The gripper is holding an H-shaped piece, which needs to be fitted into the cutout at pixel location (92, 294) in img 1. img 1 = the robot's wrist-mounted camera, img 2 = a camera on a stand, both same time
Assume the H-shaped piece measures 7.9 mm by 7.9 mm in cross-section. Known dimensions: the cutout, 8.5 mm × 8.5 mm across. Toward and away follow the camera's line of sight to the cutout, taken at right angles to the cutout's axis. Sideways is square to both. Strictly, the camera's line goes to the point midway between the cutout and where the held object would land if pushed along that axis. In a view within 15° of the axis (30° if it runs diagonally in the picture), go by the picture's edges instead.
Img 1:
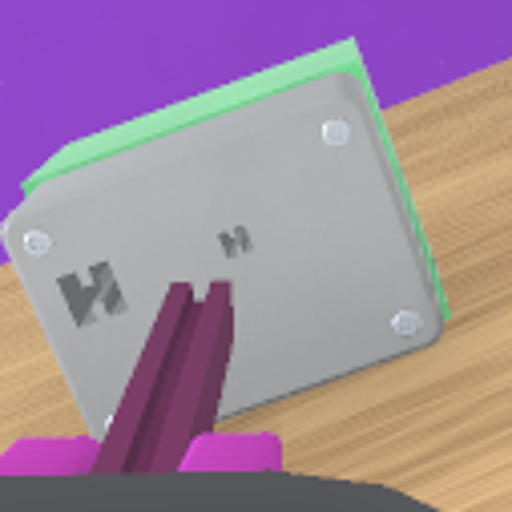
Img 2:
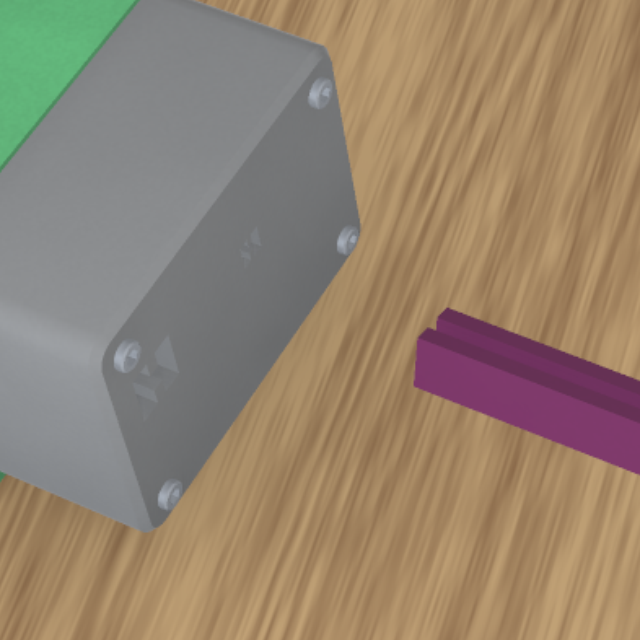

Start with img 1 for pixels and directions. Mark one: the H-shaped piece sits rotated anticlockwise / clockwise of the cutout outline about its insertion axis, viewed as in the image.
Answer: clockwise
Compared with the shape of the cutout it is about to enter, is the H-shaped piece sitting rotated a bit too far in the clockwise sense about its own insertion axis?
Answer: Yes
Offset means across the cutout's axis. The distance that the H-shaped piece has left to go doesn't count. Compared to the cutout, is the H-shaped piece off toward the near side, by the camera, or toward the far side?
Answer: Toward the near side, 14 mm.
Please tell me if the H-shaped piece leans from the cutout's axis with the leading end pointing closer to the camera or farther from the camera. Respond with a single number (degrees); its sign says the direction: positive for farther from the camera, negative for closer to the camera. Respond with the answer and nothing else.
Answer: 0.0
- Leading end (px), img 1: (203, 310)
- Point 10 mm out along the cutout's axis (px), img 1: (81, 312)
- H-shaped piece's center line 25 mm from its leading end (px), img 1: (184, 367)
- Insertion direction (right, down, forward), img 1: [-0.03, -0.30, 0.95]
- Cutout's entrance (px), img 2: (156, 378)
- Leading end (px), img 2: (430, 346)
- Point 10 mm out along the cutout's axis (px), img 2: (222, 405)
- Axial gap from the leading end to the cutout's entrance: 29 mm
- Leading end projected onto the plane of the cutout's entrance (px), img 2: (239, 273)
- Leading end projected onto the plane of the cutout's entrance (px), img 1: (219, 259)
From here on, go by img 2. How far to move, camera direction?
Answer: 12 mm toward the camera.
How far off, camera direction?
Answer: 12 mm too far from the camera.
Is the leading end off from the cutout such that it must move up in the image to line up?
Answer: No
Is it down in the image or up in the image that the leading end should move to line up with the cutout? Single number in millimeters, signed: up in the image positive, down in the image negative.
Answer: -17
